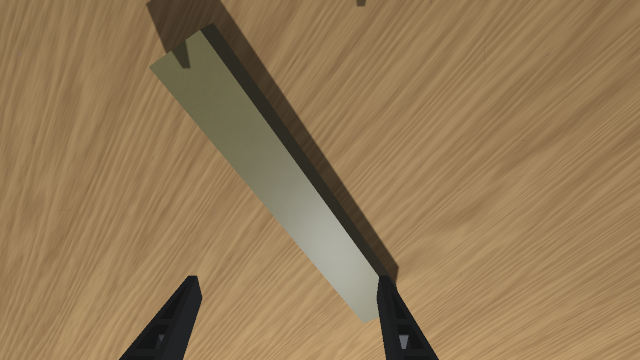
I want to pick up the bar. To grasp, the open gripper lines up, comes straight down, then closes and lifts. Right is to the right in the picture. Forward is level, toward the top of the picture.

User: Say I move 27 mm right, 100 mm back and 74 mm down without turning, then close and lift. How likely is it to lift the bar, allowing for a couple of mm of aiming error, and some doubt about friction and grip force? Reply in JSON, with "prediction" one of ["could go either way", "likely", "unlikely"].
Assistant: {"prediction": "unlikely"}

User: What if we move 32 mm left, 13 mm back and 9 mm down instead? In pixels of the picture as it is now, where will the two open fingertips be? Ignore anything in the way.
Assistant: [130, 291] and [289, 292]

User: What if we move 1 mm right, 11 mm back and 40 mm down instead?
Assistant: [231, 236] and [365, 236]
